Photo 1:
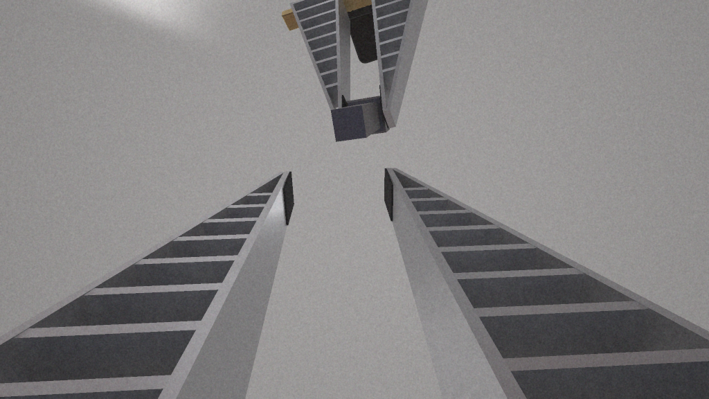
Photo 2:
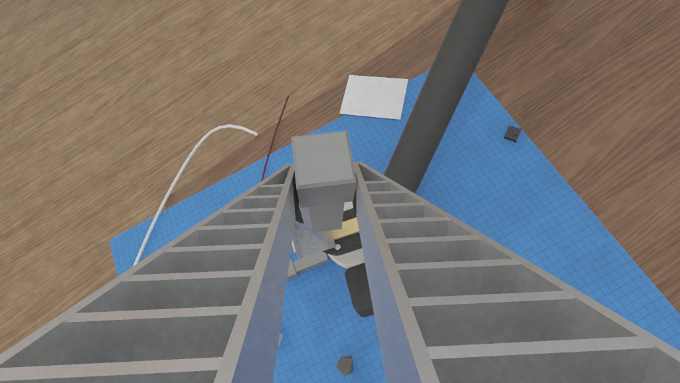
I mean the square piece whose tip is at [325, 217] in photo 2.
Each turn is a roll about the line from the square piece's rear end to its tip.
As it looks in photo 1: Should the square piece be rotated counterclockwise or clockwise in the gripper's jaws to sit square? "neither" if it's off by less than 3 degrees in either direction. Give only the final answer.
Counterclockwise
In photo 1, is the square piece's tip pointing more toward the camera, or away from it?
Toward
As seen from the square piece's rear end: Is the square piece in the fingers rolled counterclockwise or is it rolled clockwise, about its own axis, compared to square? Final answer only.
Counterclockwise
